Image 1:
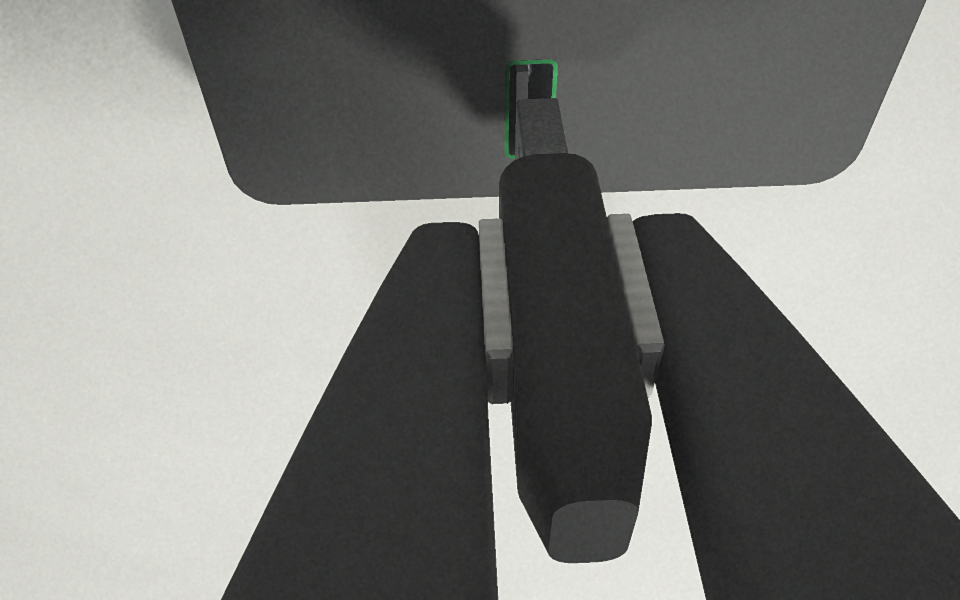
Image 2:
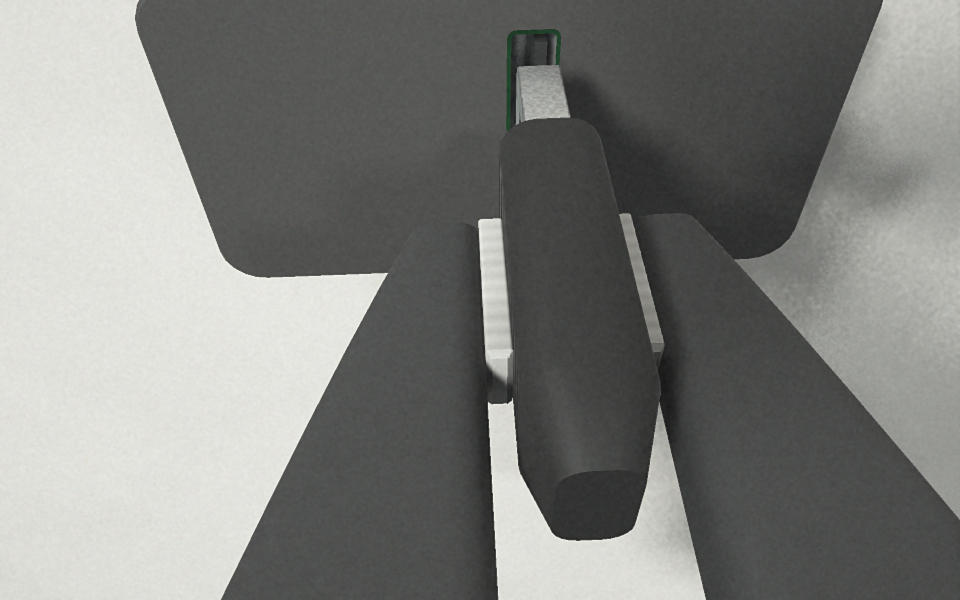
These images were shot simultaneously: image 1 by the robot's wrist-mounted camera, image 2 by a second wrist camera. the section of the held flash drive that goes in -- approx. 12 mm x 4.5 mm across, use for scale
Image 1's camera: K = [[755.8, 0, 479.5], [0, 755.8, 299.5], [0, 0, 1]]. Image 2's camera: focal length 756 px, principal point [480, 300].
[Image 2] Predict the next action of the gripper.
It's lined up and straight, so guide it straight in.
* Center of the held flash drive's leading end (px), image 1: [535, 143]
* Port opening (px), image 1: [529, 111]
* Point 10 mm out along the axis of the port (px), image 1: [537, 163]
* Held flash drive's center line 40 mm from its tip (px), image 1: [580, 454]
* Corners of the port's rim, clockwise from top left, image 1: [509, 64], [553, 63], [548, 153], [508, 155]
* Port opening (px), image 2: [532, 84]
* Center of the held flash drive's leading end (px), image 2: [536, 114]
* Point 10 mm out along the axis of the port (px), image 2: [540, 136]
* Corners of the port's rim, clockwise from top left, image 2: [511, 34], [557, 33], [551, 129], [510, 131]
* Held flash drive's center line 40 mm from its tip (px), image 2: [584, 426]
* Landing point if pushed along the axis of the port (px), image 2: [531, 83]
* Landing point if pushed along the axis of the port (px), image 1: [530, 112]
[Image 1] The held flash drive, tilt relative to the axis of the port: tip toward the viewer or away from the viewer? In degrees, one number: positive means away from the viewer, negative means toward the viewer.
0
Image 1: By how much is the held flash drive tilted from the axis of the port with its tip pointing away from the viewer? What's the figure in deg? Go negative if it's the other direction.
0
